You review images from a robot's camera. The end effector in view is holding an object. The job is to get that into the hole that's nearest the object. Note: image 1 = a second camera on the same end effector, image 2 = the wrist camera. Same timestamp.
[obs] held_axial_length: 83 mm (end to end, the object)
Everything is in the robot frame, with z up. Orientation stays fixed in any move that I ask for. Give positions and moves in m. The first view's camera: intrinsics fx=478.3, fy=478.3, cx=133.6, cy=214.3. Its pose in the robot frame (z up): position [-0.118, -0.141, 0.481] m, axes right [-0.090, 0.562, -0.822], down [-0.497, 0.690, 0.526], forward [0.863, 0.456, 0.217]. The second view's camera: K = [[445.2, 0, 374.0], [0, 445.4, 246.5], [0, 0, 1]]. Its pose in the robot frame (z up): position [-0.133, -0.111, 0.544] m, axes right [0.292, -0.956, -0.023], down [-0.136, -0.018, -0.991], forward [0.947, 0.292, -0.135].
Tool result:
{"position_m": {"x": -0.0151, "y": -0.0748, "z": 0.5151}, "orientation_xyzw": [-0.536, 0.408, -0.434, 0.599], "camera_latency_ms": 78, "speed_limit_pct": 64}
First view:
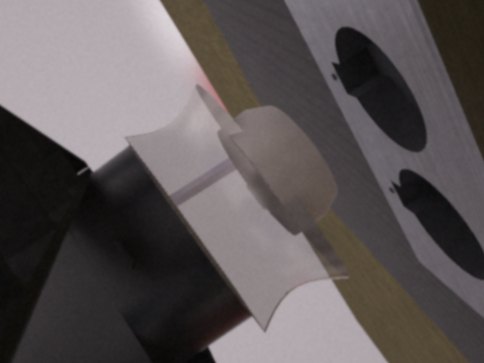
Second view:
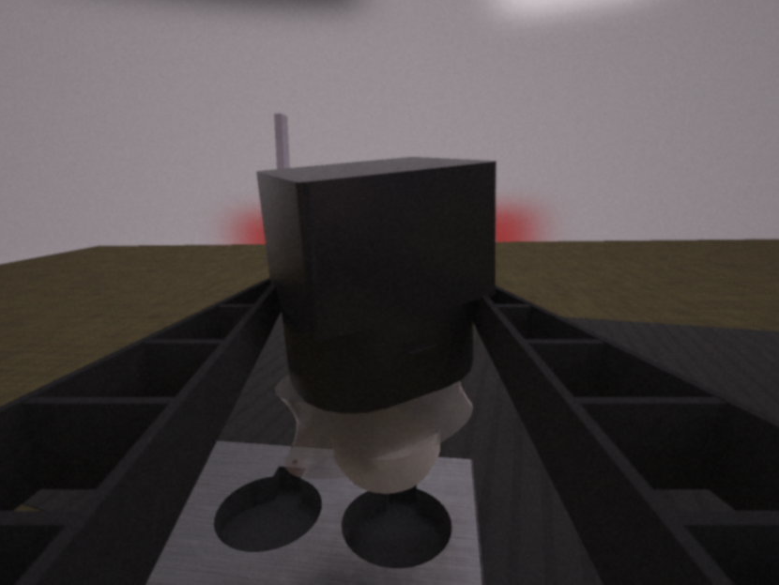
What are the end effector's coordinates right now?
{"x": -0.0151, "y": -0.0748, "z": 0.5151}
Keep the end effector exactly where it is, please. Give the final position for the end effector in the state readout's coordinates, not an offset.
{"x": -0.0151, "y": -0.0748, "z": 0.5151}
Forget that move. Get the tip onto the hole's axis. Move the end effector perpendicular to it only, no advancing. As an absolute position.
{"x": -0.0140, "y": -0.0769, "z": 0.5151}
